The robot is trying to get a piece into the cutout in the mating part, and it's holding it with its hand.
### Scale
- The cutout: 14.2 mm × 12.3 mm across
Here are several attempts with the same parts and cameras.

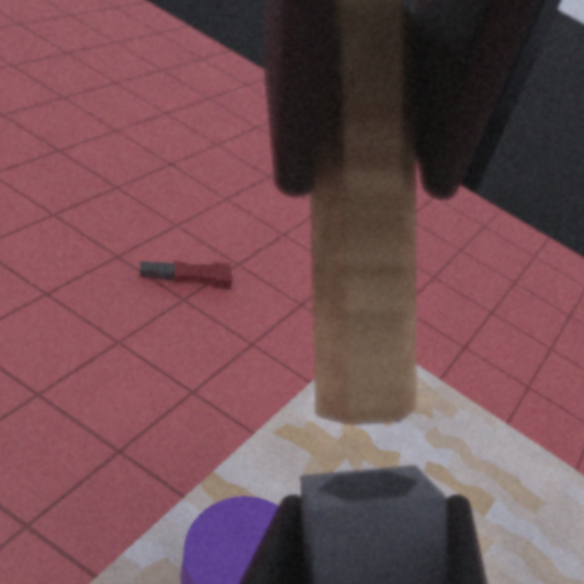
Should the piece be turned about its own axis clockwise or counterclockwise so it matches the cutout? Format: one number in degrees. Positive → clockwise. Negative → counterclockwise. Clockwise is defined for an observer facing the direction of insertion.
1
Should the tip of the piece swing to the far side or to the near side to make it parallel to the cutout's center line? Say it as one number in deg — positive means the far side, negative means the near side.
-1
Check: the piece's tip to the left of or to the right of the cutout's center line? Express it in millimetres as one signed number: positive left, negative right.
0.0
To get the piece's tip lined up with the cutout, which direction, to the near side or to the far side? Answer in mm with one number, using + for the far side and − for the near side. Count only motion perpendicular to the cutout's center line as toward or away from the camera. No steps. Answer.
8.7
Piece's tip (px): (366, 415)

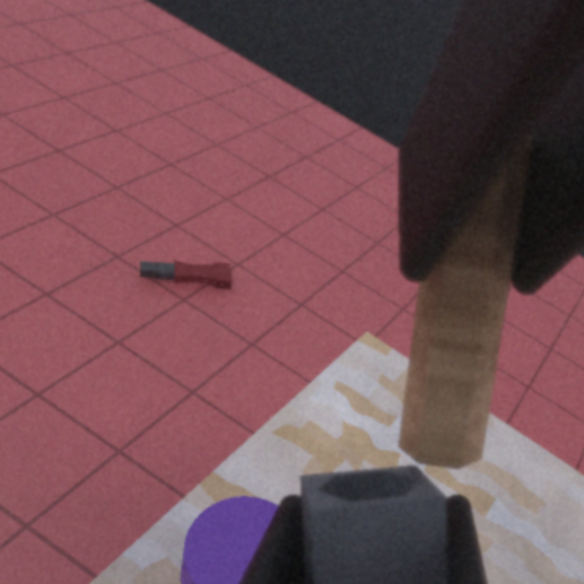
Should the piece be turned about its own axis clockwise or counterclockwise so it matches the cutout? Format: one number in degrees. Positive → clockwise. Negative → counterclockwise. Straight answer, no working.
-18
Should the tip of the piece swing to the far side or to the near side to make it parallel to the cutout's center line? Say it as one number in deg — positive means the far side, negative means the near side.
-4
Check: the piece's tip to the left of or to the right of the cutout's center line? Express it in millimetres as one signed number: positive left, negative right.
-9.9
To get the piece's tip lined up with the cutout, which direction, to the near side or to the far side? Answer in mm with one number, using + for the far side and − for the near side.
-6.0
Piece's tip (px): (439, 455)

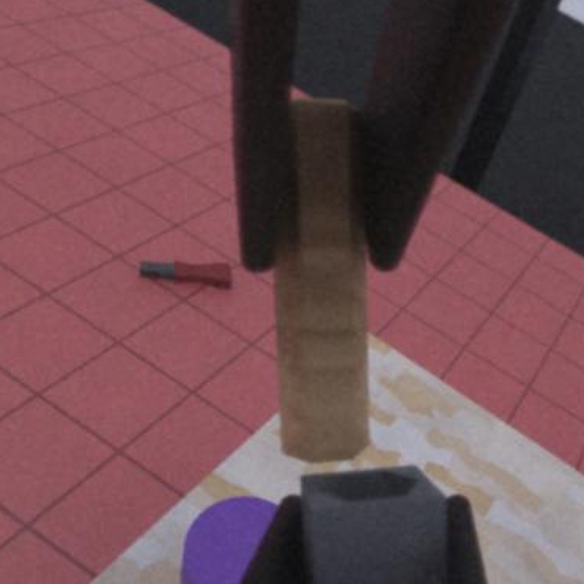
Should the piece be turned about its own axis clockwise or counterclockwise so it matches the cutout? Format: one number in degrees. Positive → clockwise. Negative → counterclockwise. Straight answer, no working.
2
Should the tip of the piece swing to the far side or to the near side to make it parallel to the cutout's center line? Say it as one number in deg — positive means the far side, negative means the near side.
-2
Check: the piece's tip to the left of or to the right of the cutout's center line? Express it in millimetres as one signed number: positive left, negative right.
5.6
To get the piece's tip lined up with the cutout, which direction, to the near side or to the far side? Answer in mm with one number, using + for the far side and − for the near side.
-3.0
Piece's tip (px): (326, 451)

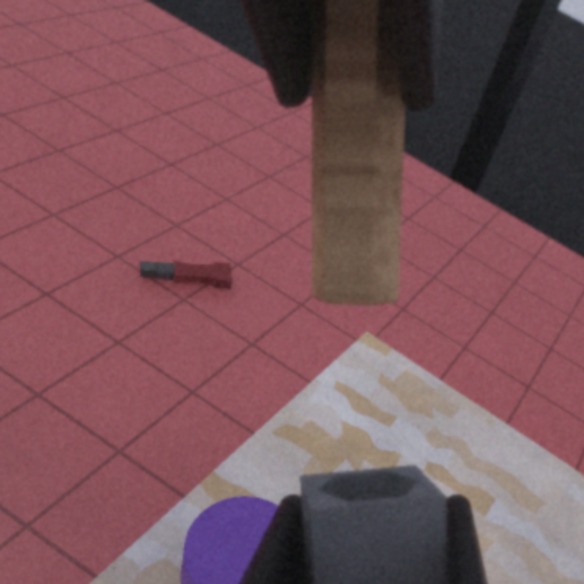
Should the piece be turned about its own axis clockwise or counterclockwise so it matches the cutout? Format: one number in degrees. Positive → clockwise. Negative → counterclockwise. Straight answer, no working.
-20
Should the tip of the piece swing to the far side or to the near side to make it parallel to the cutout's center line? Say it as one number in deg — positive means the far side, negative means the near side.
-6
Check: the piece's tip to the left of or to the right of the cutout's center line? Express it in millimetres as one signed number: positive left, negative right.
1.1
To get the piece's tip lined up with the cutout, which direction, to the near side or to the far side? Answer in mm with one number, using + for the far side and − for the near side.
-6.6
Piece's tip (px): (354, 300)

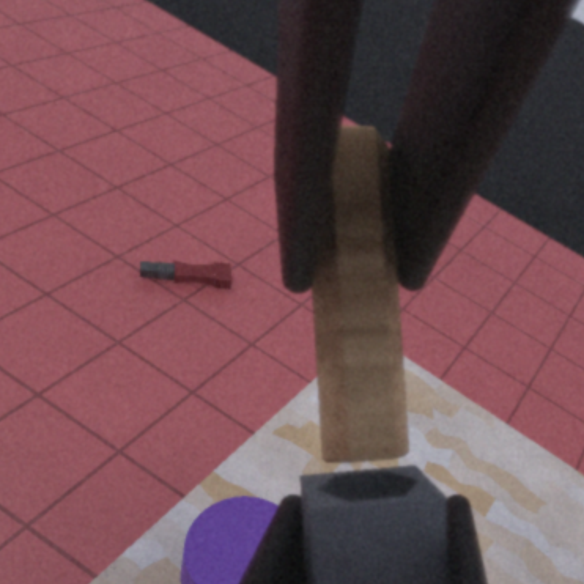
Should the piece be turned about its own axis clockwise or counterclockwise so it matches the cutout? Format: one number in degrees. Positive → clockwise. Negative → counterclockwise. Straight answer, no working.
0
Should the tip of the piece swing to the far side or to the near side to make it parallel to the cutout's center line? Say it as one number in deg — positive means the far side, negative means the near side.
11
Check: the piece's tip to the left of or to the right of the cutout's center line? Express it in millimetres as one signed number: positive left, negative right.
0.2
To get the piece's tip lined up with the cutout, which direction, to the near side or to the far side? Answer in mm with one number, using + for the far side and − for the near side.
-1.9
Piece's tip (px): (366, 459)

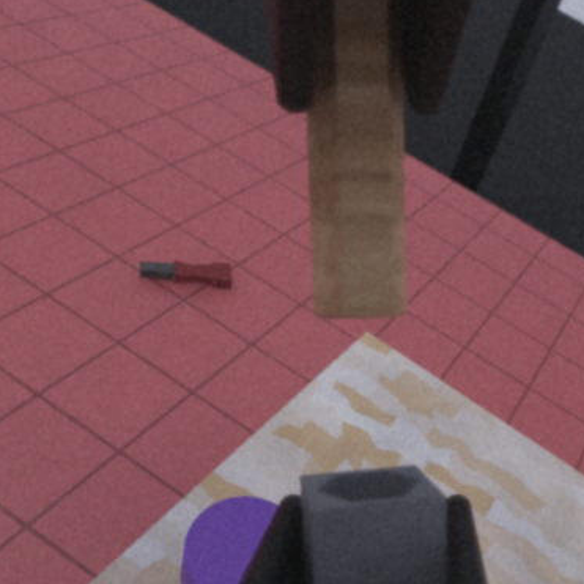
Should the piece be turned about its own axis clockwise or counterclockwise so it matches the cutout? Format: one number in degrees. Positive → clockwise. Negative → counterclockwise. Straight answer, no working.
0
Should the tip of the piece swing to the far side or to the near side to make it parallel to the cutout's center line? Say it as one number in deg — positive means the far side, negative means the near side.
0
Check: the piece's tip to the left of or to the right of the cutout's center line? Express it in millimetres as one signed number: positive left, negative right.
0.3
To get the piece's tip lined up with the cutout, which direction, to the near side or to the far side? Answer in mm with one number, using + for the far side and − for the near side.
-0.4
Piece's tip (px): (361, 316)

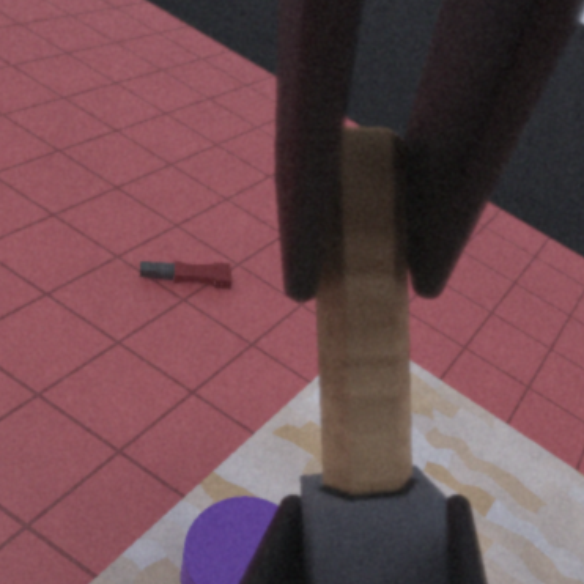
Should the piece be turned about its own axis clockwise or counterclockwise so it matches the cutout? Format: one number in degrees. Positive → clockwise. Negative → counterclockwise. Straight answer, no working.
0
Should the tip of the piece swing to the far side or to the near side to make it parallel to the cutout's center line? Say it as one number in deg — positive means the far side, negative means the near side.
0
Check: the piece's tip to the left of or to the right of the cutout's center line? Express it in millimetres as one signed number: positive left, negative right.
0.0
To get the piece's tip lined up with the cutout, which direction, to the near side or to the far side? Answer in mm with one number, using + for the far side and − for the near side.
0.0
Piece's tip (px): (368, 481)

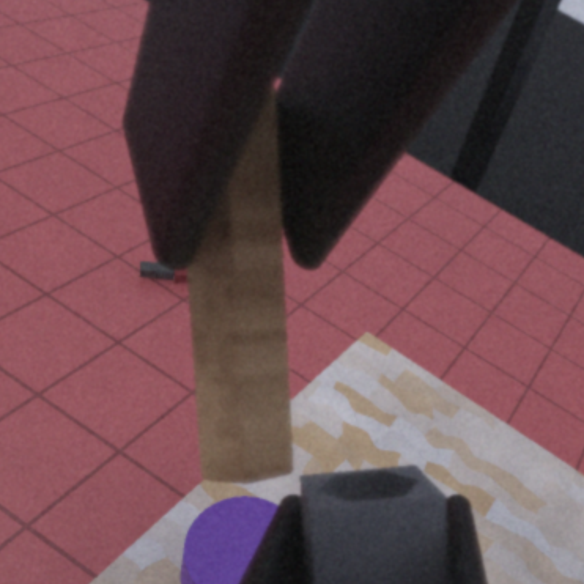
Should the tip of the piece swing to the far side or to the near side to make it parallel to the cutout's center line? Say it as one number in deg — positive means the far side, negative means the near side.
0
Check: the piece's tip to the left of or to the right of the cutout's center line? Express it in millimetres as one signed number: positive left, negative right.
15.0
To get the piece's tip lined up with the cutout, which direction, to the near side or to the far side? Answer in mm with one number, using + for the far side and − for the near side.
4.3
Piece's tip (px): (249, 470)
